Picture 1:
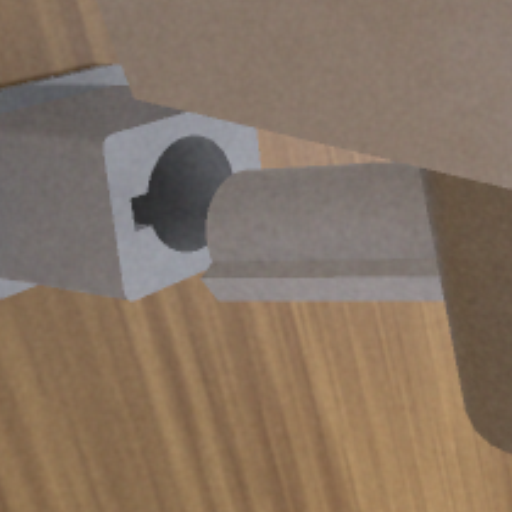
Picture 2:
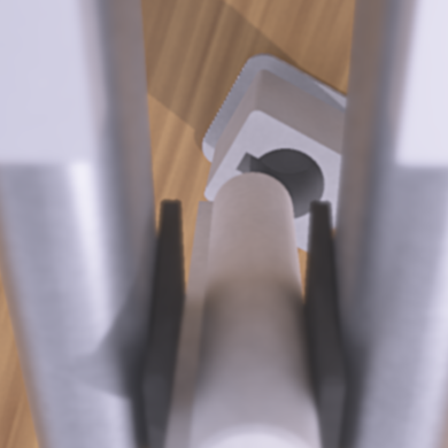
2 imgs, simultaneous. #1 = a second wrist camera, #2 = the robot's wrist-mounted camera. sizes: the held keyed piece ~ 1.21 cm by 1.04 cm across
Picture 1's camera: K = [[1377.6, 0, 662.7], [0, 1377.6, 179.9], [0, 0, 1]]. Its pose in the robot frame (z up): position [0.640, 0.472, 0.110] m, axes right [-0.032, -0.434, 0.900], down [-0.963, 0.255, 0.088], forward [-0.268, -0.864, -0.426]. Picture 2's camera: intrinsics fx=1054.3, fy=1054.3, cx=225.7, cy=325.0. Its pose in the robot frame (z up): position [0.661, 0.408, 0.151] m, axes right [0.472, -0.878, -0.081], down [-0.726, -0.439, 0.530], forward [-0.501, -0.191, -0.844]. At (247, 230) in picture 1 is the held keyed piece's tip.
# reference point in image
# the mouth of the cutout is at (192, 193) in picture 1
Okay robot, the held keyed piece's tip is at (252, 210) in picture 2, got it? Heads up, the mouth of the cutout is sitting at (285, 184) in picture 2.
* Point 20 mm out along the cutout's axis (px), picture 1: (369, 215)
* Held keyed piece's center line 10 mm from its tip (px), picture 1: (337, 227)
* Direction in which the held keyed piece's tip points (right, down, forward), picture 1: [-0.89, 0.04, 0.46]
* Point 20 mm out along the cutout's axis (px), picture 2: (280, 253)
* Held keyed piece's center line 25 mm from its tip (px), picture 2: (252, 286)
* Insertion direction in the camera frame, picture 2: [0.08, -0.53, 0.84]
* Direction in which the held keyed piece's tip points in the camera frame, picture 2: [0.02, -0.43, 0.90]
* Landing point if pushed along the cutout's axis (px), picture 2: (256, 178)
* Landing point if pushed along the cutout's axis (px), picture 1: (162, 219)
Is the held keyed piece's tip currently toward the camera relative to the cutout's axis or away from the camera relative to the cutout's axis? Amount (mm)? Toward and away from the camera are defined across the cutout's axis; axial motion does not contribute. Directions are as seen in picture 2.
0.4 mm toward
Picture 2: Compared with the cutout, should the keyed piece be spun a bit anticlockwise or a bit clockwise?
clockwise
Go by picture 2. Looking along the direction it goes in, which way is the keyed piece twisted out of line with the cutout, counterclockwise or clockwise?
It's twisted 29° counterclockwise out of line.
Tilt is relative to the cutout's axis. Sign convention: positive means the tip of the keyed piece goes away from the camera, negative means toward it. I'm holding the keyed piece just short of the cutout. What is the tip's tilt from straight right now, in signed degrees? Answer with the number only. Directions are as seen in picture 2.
7
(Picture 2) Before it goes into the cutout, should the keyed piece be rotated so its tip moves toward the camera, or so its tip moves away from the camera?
It should be rotated so its tip moves toward the camera.
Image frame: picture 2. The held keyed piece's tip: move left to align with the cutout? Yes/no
No
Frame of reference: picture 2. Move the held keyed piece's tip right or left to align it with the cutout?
Right
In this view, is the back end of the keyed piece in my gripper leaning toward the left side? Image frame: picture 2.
No
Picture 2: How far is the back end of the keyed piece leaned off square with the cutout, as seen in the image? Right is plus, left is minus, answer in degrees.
3°
